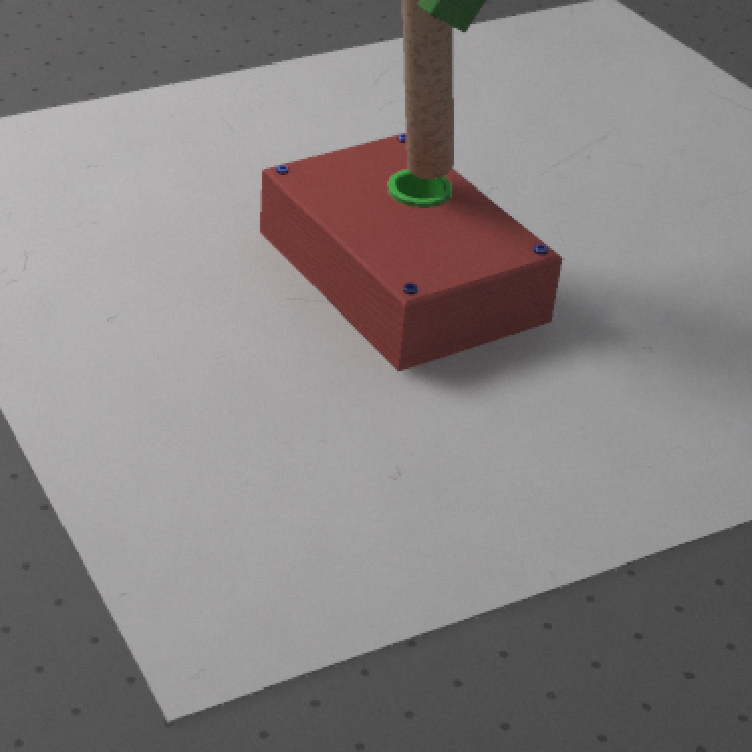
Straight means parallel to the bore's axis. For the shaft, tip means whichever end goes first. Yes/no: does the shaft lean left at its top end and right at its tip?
yes
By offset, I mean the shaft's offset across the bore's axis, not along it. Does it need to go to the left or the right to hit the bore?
left
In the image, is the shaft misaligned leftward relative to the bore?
No
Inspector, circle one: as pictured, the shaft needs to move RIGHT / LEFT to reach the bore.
Left
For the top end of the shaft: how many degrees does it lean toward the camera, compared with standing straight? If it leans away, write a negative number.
+10°
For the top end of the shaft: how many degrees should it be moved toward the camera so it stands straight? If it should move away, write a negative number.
-10°
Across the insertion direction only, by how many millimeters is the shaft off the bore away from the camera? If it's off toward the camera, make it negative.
+2.5 mm
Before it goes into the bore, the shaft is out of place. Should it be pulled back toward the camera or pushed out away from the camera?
Pulled back
